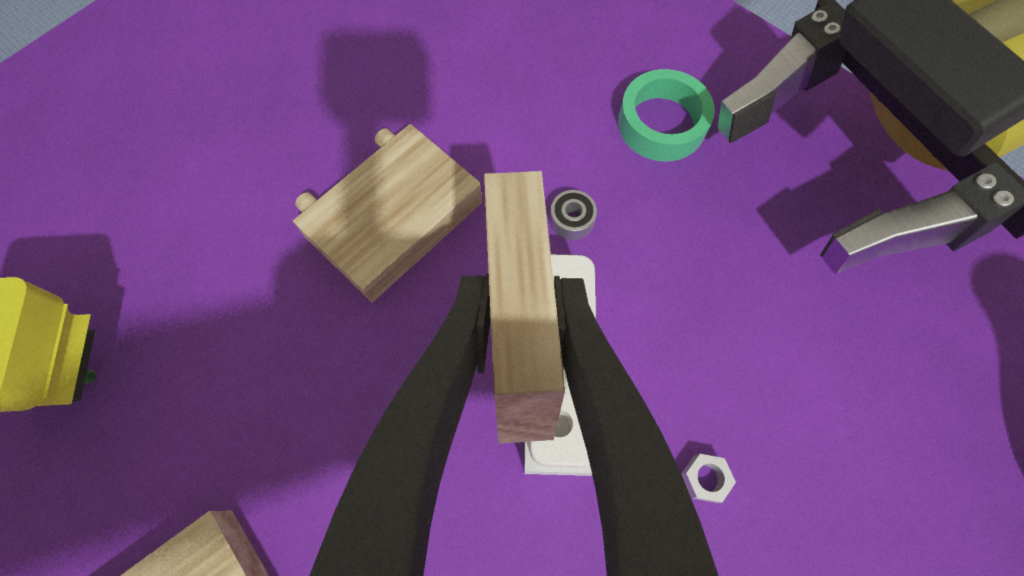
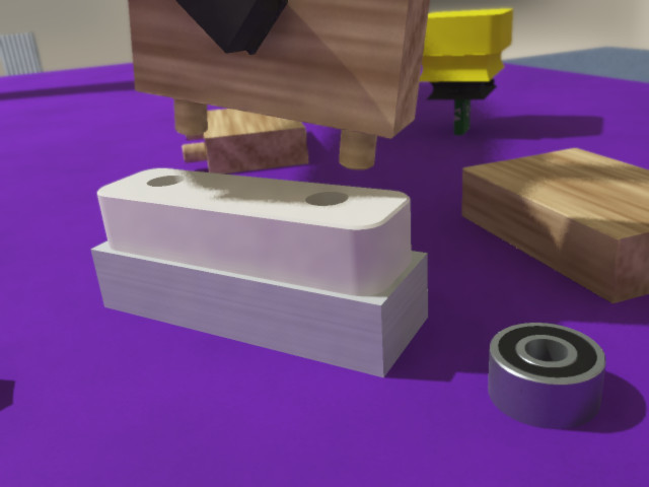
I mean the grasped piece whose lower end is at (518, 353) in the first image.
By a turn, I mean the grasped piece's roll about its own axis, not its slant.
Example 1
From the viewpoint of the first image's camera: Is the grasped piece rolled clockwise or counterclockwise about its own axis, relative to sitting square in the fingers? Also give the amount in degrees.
5° counterclockwise
